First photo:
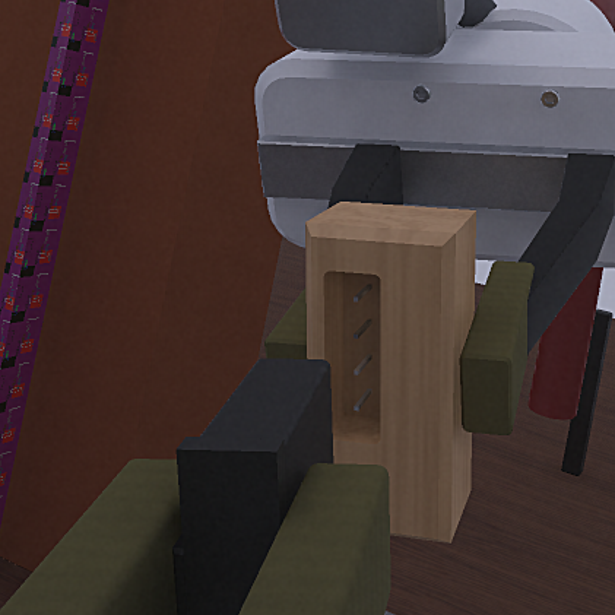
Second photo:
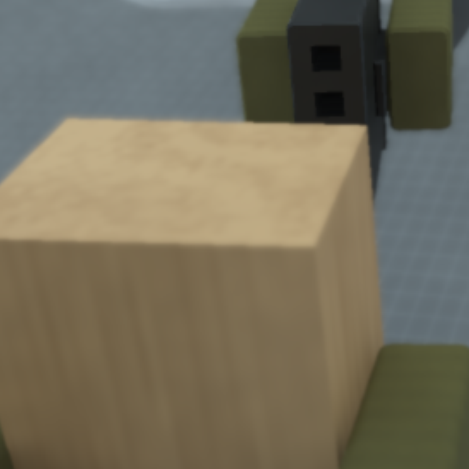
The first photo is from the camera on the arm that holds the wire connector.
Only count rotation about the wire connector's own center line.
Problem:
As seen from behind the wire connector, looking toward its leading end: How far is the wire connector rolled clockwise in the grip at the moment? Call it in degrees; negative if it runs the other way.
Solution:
0
